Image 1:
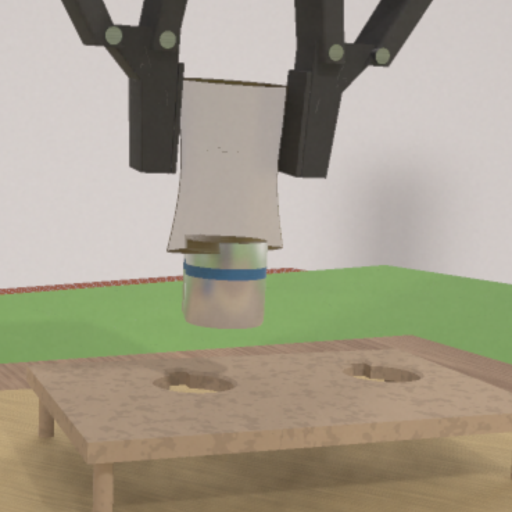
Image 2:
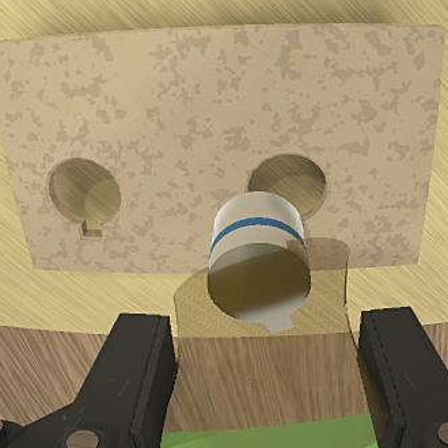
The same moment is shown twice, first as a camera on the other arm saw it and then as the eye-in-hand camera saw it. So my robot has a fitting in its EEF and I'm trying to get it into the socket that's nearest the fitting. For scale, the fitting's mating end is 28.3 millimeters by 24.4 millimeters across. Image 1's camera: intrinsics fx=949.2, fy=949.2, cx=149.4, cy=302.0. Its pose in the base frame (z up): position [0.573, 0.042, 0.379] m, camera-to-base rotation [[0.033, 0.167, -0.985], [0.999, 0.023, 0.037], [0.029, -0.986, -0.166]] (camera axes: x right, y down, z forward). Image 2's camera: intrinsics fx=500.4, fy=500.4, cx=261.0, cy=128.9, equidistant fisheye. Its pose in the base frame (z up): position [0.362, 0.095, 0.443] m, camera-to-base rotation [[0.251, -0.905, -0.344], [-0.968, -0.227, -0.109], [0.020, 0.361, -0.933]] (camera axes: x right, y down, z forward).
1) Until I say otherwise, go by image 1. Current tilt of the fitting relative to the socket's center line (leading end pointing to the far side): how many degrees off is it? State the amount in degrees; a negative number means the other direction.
0

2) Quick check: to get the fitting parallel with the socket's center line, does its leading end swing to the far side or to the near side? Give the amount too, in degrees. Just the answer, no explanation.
0 degrees

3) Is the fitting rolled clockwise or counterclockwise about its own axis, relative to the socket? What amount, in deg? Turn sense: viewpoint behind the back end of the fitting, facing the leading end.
Counterclockwise, 20 degrees

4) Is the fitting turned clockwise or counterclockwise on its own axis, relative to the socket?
Counterclockwise

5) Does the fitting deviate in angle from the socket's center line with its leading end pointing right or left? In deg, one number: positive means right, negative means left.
0

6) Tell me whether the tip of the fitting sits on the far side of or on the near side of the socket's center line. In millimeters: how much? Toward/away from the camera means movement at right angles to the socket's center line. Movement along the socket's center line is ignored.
Far side, 5 mm

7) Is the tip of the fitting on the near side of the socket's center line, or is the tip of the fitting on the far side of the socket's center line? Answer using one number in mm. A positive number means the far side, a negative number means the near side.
5
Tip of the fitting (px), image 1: (223, 321)
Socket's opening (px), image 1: (193, 381)
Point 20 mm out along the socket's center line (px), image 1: (195, 316)
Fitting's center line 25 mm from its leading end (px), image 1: (227, 239)
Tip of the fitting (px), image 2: (258, 228)
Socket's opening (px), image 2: (287, 192)
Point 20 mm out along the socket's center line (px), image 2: (292, 227)
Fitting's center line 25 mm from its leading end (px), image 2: (258, 285)
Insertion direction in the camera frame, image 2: [-0.02, -0.36, 0.93]
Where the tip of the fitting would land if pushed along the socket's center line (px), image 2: (257, 196)
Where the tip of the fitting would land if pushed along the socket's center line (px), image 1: (220, 379)
